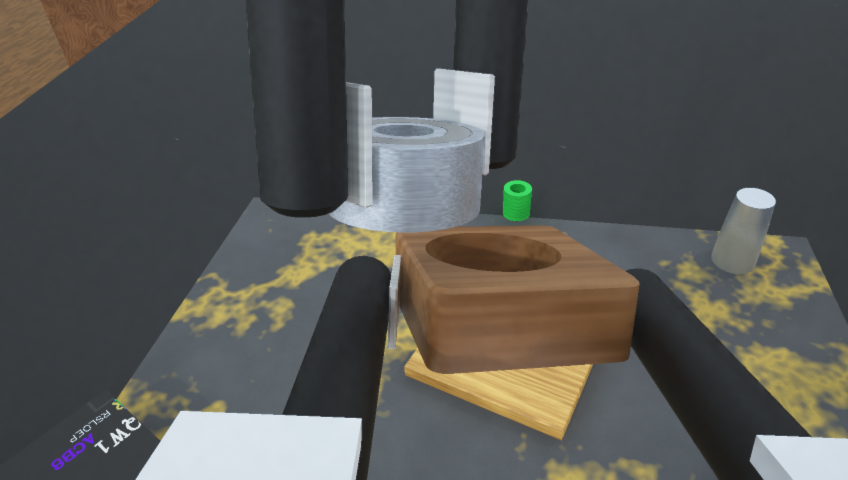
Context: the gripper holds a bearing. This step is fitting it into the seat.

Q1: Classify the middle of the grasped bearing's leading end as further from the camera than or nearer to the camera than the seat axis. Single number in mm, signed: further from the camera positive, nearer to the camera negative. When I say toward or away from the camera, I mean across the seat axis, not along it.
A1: -15

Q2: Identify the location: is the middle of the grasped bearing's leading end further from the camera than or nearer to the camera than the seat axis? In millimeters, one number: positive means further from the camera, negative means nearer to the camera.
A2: -15

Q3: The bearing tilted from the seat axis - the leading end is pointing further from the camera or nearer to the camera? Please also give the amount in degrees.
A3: Further, 5°

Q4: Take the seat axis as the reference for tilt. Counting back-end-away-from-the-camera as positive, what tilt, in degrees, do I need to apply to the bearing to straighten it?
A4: 5 degrees
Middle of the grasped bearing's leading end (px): [403, 206]
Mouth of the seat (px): [492, 250]
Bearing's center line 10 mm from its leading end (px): [403, 155]
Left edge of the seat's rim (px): [425, 246]
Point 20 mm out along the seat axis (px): [498, 160]
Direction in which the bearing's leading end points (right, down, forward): [-0.03, 0.94, 0.35]
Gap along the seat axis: 12 mm
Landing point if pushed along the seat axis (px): [401, 266]
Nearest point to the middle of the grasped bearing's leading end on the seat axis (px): [496, 195]
